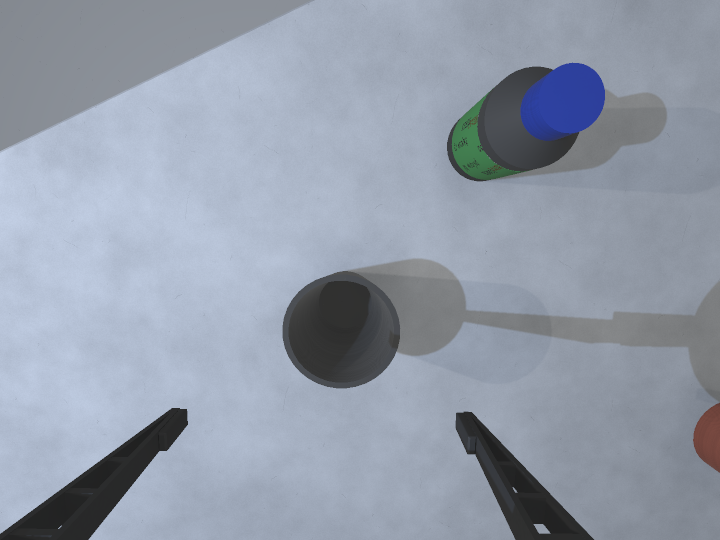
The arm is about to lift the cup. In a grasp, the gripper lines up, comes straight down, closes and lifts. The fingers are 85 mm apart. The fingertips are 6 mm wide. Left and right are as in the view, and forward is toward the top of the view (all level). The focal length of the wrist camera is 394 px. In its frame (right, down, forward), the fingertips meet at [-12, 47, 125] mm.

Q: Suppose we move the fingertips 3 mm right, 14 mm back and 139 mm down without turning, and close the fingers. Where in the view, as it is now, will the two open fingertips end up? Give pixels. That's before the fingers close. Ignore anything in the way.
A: [281, 330] and [408, 331]

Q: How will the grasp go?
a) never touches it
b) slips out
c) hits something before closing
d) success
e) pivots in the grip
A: d
